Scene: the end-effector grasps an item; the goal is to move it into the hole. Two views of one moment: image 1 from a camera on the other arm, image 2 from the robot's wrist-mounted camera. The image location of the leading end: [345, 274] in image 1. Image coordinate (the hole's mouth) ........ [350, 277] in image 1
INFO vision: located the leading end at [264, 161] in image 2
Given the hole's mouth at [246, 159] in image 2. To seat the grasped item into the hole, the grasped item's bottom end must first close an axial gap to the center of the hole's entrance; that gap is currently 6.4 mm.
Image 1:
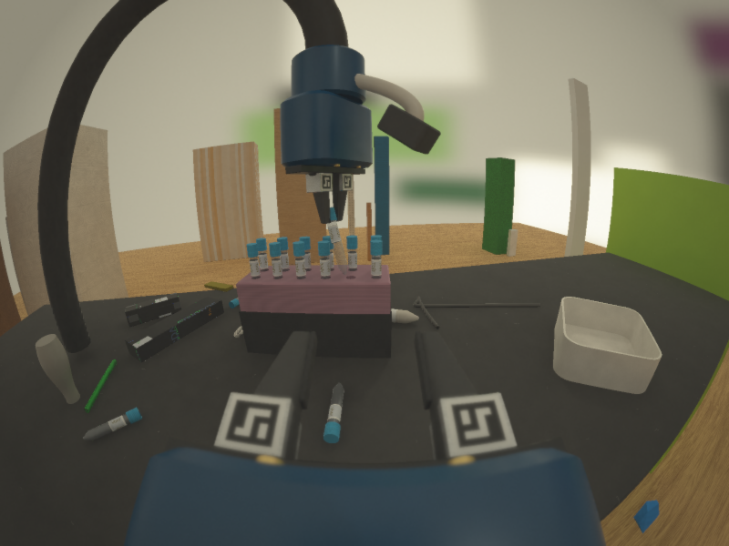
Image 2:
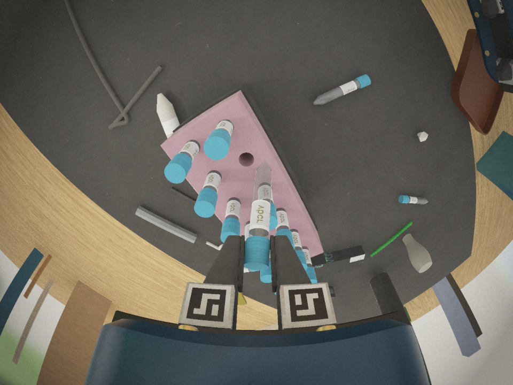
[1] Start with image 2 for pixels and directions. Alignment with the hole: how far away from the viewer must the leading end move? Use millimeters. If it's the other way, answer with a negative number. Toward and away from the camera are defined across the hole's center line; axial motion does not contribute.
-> 1.1
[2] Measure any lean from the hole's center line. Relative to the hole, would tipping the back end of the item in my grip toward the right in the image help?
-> Yes
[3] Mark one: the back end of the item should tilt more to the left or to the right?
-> right
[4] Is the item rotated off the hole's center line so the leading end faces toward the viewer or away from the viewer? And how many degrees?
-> toward, 19°
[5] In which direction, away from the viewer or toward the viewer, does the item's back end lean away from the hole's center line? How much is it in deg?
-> away, 19°
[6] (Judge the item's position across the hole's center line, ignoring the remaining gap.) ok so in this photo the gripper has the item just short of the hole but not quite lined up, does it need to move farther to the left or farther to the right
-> farther to the left
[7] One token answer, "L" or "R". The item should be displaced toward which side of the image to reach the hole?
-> L
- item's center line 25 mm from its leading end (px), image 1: [338, 249]
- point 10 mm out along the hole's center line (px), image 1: [350, 267]
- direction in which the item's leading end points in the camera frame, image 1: [0.25, 0.97, 0.05]
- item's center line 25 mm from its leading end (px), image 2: [262, 194]
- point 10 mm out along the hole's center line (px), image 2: [245, 166]
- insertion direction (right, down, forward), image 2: [-0.02, -0.55, 0.84]
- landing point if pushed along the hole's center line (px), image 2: [264, 157]
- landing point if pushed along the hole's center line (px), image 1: [345, 281]
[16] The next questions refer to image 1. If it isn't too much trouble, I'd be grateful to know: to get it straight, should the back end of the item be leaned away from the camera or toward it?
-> Toward
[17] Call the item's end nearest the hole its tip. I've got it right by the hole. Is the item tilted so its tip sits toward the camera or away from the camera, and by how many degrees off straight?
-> Tip toward the camera, 16°
